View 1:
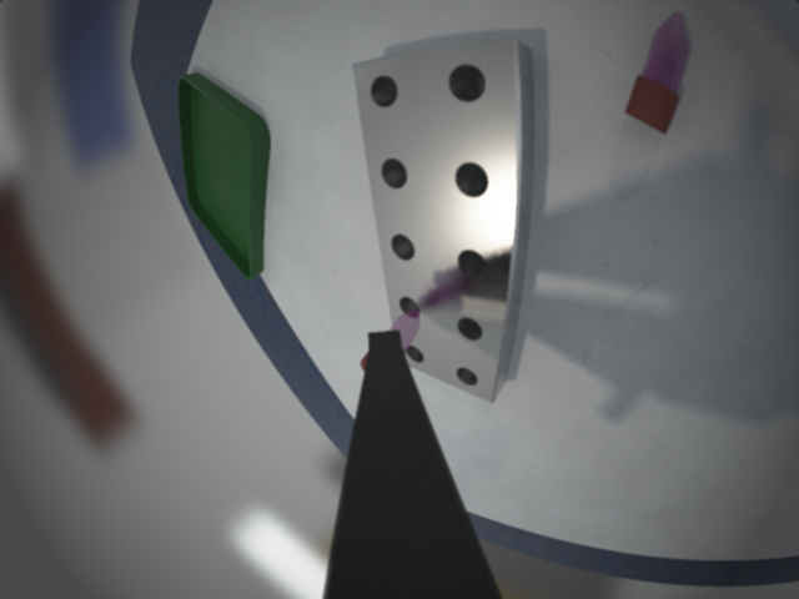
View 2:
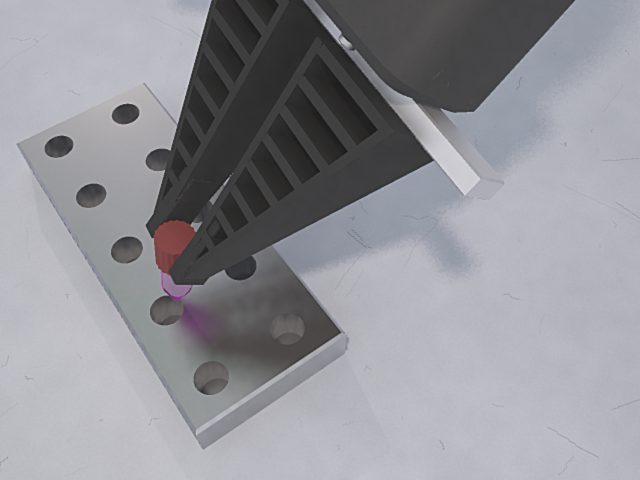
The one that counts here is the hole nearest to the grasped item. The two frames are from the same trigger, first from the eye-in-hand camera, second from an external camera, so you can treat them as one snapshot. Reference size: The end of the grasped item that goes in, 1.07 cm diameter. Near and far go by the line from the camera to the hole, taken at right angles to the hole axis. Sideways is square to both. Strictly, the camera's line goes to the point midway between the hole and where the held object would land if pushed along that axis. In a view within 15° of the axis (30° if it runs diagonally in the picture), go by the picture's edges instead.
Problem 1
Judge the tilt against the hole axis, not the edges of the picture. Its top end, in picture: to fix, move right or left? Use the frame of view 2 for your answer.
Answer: left
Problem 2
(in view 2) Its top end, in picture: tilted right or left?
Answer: right
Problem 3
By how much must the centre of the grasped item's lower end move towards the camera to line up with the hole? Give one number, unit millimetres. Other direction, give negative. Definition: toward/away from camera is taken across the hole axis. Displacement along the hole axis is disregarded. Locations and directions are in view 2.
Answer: +1.8
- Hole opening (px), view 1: (409, 307)
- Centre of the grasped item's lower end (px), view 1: (416, 311)
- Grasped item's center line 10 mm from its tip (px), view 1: (407, 326)
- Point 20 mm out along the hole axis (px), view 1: (382, 332)
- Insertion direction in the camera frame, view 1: [0.59, -0.53, 0.60]
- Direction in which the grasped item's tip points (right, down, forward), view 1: [0.46, -0.59, 0.67]
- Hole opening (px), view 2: (166, 310)
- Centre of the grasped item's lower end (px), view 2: (178, 297)
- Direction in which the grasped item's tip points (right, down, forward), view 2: [-0.13, 0.60, 0.79]
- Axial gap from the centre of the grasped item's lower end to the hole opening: 1.9 mm
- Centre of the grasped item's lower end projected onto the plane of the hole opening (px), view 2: (179, 300)
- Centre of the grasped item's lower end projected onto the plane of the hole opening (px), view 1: (419, 309)
